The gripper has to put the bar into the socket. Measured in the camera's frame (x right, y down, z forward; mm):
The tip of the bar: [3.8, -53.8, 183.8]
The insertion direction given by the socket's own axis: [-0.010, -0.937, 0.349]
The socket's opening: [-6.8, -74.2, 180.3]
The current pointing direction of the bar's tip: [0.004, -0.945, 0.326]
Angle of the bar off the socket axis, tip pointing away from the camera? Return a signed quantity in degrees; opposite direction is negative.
-1

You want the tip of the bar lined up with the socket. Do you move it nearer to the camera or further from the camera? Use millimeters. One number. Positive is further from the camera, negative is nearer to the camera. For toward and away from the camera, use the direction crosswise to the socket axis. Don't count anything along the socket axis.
-10.4

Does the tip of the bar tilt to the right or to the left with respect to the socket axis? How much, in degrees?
Right, 1°

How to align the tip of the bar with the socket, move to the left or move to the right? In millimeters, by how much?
Left, 10.4 mm
